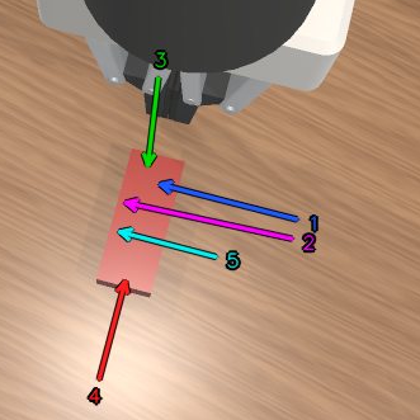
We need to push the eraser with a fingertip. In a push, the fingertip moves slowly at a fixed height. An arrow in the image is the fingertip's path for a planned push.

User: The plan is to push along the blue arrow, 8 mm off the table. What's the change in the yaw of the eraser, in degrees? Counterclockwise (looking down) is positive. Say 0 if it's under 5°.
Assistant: 30
